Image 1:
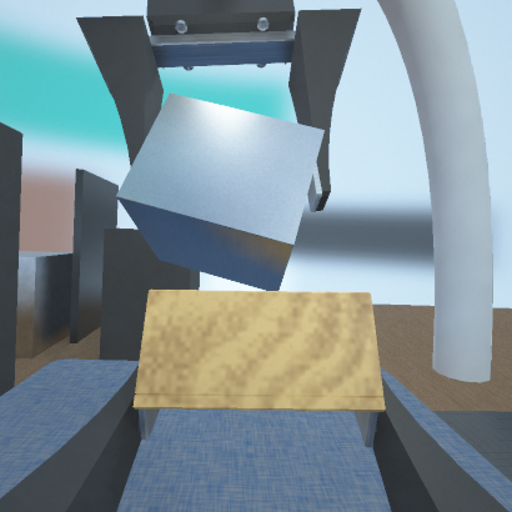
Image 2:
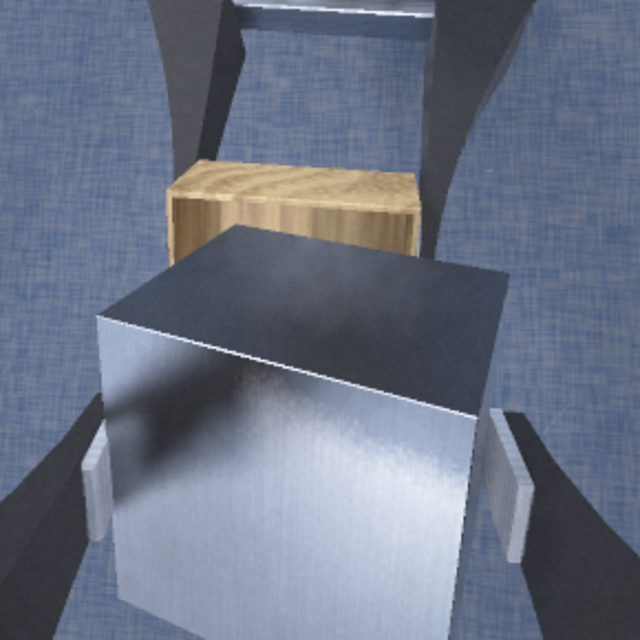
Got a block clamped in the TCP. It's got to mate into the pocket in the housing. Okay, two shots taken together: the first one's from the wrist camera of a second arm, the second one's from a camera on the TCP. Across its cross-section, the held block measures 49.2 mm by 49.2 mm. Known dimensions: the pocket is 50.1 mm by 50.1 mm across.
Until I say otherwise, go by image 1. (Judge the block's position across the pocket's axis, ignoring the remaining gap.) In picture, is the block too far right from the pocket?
No

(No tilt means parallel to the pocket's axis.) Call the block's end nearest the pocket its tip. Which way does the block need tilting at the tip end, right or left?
Right

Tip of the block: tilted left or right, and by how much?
Left by 15.6°

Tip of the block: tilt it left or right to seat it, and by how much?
Right by 15.6°
